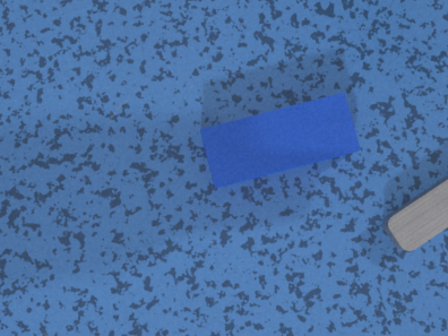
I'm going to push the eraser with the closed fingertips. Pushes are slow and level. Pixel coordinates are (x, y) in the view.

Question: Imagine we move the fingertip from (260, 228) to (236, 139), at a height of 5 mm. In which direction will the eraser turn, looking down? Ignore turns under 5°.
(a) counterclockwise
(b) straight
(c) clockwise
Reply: c

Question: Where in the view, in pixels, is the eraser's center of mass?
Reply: (278, 141)

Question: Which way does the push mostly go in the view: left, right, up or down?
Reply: up
